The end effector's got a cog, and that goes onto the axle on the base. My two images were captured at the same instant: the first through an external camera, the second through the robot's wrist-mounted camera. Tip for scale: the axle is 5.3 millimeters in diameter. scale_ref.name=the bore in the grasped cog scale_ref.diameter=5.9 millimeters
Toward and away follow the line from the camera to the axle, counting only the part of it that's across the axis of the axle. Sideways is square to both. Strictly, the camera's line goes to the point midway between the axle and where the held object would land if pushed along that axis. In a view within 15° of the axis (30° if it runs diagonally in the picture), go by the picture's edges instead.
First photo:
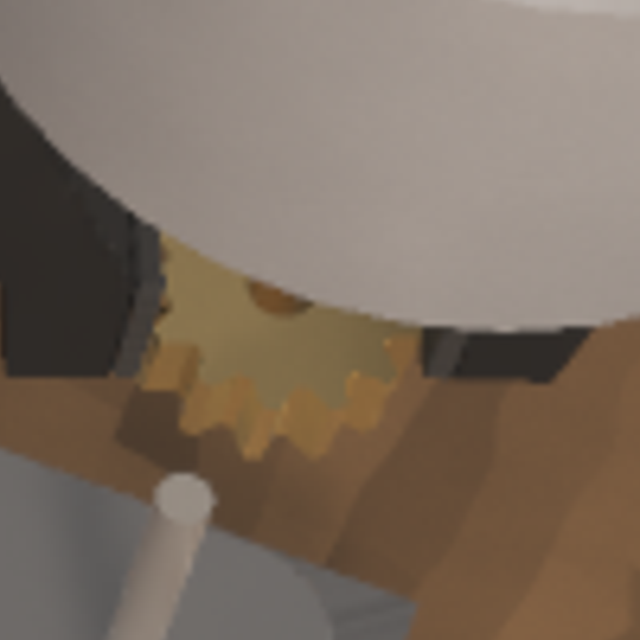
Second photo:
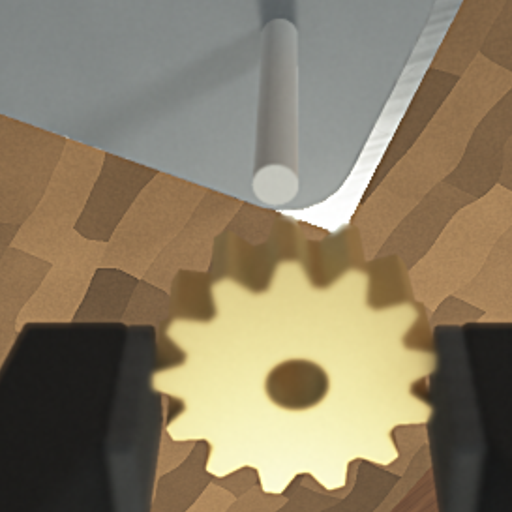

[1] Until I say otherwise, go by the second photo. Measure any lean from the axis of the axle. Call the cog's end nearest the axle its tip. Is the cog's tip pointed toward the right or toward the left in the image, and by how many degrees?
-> Toward the left, 2°
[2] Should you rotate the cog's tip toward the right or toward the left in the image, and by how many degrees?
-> Toward the right, 2°
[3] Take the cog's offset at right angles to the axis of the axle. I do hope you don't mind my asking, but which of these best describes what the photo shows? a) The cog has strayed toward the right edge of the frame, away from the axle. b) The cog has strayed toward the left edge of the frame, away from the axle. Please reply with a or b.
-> a
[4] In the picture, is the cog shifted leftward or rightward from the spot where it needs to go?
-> It's shifted rightward.
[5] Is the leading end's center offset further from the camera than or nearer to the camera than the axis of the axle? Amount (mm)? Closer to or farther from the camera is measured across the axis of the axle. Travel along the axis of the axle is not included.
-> Nearer, 1.1 mm
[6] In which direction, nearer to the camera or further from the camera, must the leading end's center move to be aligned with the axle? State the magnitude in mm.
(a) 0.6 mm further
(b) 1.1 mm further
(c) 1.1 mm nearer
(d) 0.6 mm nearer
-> b
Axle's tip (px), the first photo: (185, 498)
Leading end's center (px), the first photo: (260, 338)
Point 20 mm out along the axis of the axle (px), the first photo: (220, 401)
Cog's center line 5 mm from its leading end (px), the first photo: (272, 309)
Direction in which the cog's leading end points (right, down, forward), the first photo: [-0.02, 0.58, 0.81]
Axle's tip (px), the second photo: (275, 185)
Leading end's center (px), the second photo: (292, 332)
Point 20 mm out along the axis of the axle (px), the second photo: (272, 282)
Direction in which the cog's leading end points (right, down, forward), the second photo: [-0.04, -0.53, 0.85]
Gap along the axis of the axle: 30.0 mm
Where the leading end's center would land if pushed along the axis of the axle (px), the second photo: (293, 176)
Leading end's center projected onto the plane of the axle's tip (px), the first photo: (205, 488)
